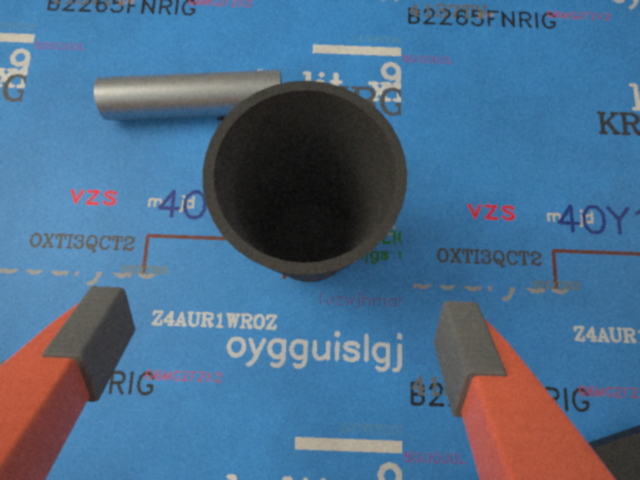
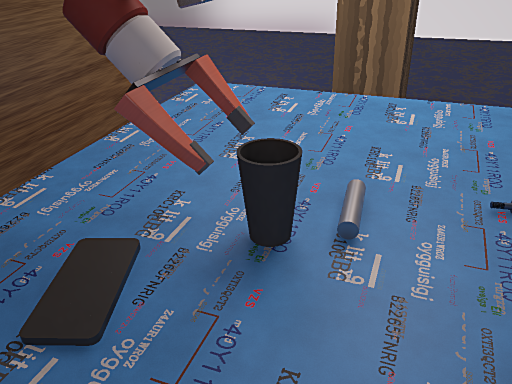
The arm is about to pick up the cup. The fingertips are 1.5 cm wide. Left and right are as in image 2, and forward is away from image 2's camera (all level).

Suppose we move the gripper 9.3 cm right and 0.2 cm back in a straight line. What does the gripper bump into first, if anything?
The cup
